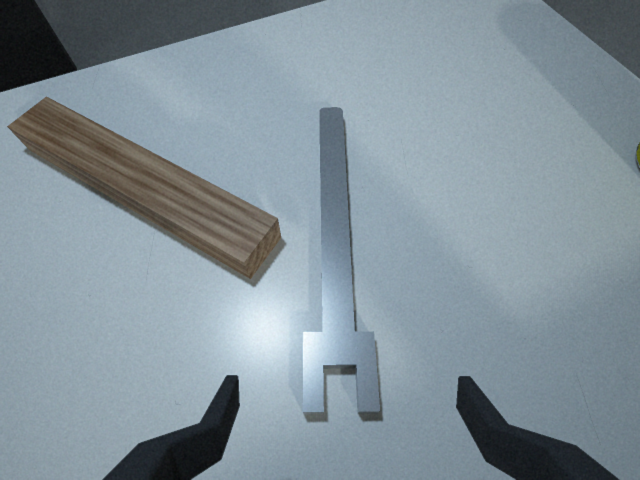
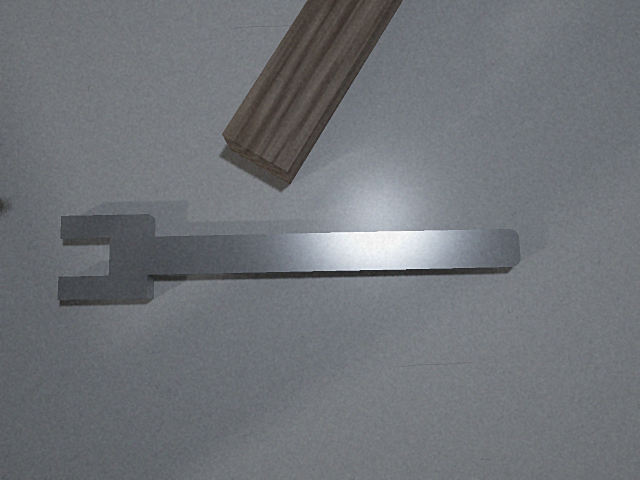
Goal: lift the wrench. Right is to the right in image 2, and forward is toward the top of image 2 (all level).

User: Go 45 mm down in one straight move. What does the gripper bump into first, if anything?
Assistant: Nothing
